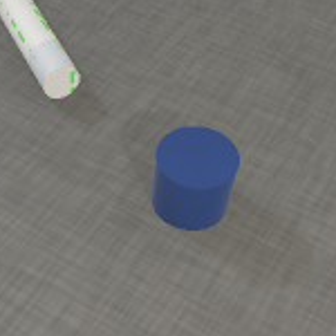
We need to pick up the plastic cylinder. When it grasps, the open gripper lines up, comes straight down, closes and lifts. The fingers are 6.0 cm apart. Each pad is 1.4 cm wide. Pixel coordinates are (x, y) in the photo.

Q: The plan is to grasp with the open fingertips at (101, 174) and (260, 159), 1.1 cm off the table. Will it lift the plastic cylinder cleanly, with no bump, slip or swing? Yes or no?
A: Yes
